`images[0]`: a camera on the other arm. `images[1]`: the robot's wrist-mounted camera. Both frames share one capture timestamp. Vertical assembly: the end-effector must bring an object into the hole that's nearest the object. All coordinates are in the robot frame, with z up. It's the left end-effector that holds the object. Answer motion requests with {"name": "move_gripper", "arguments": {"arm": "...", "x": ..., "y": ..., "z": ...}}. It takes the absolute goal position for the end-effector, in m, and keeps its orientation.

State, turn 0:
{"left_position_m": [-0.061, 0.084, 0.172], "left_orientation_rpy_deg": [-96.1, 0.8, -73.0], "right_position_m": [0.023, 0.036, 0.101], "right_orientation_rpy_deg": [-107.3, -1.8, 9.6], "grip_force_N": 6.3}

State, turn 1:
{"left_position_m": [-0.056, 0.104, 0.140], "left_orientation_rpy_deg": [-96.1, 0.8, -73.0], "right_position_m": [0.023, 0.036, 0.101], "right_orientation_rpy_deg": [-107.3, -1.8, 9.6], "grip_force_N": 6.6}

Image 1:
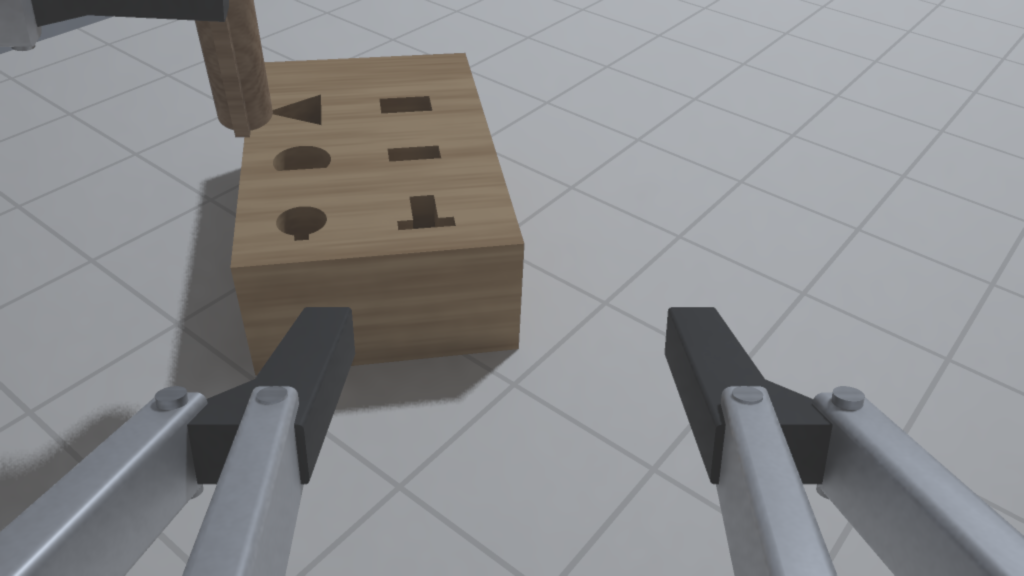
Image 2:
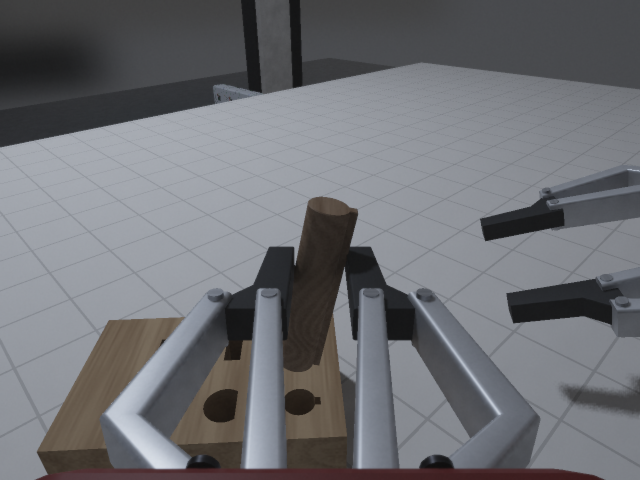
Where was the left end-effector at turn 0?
[-0.061, 0.084, 0.172]

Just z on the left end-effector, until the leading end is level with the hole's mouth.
{"name": "move_gripper", "arguments": {"arm": "left", "x": -0.056, "y": 0.104, "z": 0.103}}

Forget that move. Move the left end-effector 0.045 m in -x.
{"name": "move_gripper", "arguments": {"arm": "left", "x": -0.101, "y": 0.104, "z": 0.140}}
